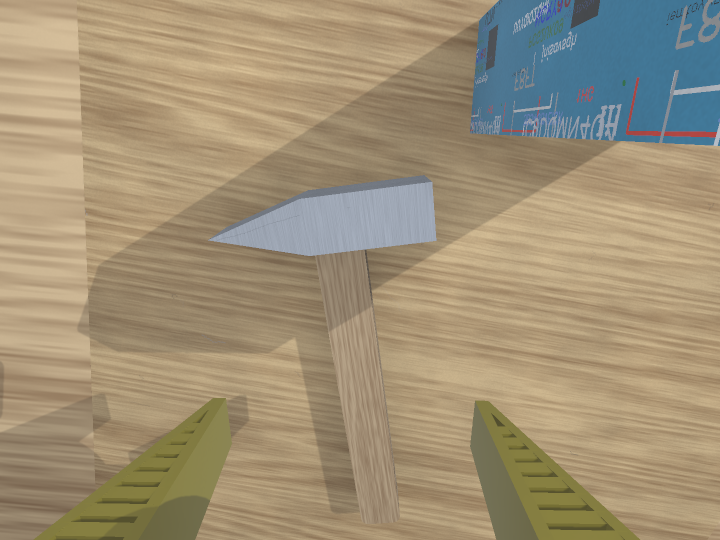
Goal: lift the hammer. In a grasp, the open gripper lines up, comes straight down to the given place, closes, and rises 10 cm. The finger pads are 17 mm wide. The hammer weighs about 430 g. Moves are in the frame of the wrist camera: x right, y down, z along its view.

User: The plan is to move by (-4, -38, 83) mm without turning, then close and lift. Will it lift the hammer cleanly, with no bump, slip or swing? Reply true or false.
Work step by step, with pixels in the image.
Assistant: Open fingertips: (274, 285) and (419, 286)
Their height above the table: 5 mm
Way in: clear.
The fingers overlap it by 14 mm from their tips.
Width at the pads: 24 mm
Once gripped, the pads press on it head-on.
Weight: about 430 g
Center of mass: (345, 238), 26 mm horizontally from the middle of where it's gripped
The pads can hold that.
Answer: true
